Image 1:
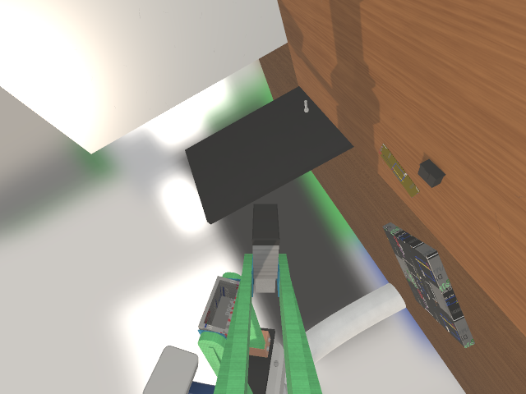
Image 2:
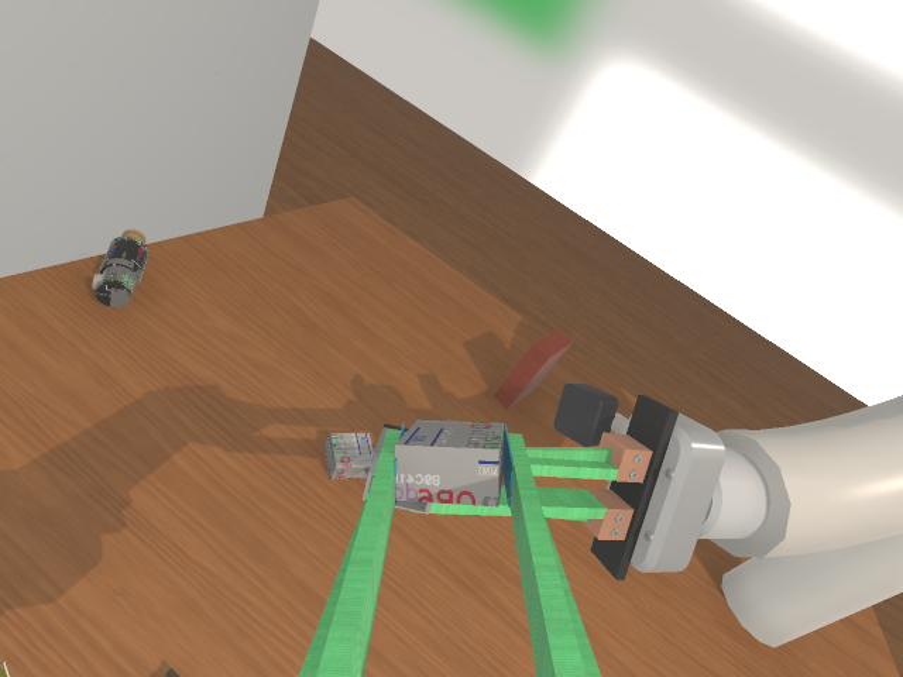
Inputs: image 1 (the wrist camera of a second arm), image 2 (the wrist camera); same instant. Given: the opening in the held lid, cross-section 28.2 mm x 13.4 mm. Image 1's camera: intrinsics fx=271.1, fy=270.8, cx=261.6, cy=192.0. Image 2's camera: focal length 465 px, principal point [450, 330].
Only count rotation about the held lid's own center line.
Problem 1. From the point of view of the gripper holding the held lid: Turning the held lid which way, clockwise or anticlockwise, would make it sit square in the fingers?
clockwise

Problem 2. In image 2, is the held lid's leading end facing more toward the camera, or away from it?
away

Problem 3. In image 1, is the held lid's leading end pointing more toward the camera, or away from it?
toward

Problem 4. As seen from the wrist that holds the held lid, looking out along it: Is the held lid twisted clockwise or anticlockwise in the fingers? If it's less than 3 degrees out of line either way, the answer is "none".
none
